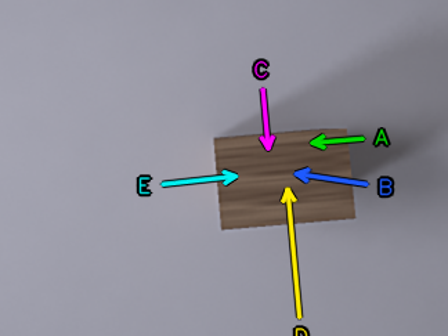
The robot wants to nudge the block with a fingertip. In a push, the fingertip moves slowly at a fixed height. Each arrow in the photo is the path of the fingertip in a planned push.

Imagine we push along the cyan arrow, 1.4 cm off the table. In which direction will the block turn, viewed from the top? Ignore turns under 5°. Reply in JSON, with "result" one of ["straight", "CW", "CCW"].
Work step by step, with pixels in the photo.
The push goes from (163, 184) to (235, 176).
In the photo, it goes mostly right.
The center of mass is at (275, 172).
The push's line passes through the center of mass.
Pushing right, through the center of mass, slides it with almost no turn.
Answer: {"result": "straight"}
